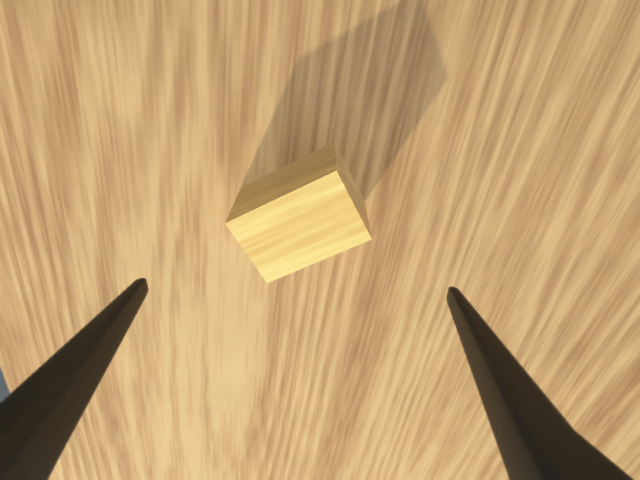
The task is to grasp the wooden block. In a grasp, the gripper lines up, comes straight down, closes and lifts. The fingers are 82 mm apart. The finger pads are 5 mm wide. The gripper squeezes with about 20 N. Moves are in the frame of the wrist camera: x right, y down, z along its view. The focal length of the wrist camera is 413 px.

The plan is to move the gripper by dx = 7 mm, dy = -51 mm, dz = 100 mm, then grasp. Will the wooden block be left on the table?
Yes

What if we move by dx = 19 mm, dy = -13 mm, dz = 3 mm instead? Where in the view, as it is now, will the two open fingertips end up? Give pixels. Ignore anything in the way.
(221, 235) and (513, 243)

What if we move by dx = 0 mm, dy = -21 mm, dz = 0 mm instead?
(147, 209) and (447, 217)
